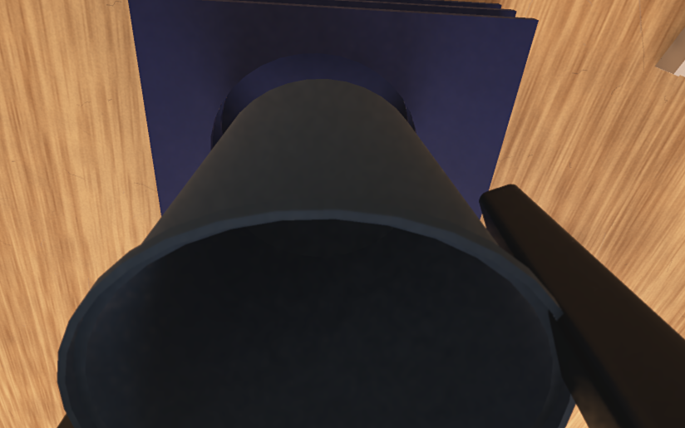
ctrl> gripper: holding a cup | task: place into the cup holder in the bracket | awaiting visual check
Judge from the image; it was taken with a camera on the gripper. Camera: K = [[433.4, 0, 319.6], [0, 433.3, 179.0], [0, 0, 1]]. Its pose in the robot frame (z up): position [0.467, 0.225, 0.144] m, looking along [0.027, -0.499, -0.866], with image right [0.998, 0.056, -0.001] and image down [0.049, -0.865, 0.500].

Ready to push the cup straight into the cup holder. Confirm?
Yes. It's lined up and straight, so push it straight in.
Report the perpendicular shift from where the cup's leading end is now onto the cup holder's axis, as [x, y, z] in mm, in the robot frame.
[-1.6, -2.4, 0.0]
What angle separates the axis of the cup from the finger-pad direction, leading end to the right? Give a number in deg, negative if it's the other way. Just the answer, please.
0
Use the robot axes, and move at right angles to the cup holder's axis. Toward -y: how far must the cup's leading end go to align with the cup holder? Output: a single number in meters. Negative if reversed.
0.0024
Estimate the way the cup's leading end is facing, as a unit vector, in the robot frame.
[0.00, 0.00, -1.00]
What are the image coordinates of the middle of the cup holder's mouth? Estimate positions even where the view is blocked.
[314, 157]
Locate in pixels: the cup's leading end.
[320, 178]
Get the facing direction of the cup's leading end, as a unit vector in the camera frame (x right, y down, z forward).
[0.00, -0.50, 0.87]
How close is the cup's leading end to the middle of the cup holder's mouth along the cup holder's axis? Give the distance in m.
0.0167 m
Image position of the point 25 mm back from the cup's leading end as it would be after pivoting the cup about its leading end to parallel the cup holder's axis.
[320, 236]
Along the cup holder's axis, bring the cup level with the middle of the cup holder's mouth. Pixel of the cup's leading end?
[320, 150]
